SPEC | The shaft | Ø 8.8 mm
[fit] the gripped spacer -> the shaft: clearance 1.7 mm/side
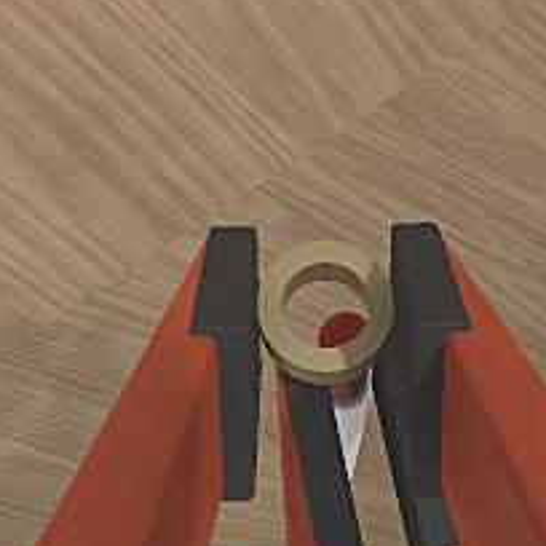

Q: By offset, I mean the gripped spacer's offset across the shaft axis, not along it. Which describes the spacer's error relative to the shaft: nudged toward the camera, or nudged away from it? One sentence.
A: It's nudged toward the camera.
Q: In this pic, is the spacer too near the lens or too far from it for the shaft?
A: Too near
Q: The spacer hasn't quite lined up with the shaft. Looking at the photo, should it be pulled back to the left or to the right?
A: It should be pulled back to the right.
